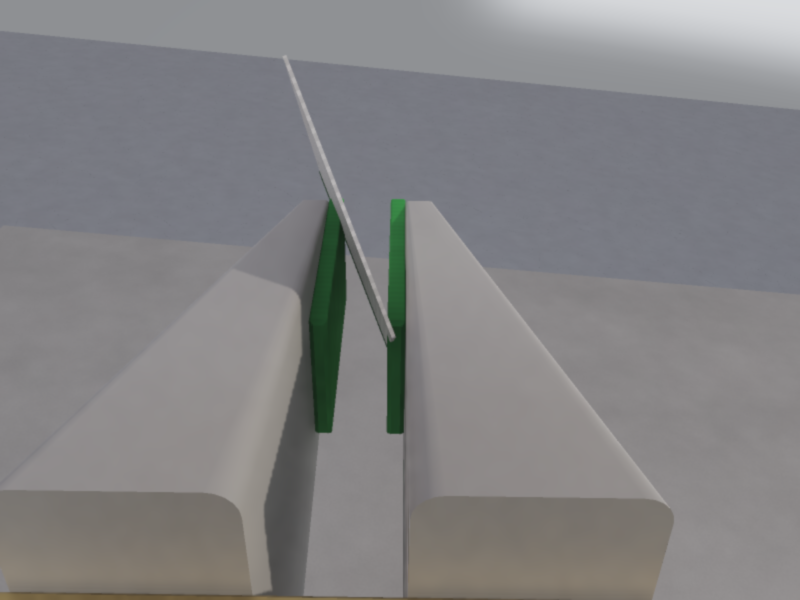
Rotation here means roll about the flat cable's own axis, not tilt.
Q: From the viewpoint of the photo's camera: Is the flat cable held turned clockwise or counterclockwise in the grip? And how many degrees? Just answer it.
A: counterclockwise, 22.0°
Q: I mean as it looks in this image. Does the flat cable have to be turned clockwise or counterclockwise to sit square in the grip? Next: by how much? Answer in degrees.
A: clockwise, 22.0°
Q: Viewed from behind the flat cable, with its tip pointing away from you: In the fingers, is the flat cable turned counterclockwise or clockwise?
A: counterclockwise
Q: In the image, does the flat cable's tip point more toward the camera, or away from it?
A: away
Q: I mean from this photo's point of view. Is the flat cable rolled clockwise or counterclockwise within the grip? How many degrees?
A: counterclockwise, 22.0°
